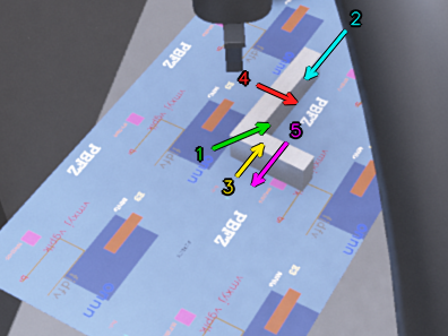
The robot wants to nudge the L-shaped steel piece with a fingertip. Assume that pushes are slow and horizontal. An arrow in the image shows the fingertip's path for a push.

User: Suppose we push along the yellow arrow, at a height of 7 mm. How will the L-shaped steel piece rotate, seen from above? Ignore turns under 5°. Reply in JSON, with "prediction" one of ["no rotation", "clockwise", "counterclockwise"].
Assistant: {"prediction": "no rotation"}
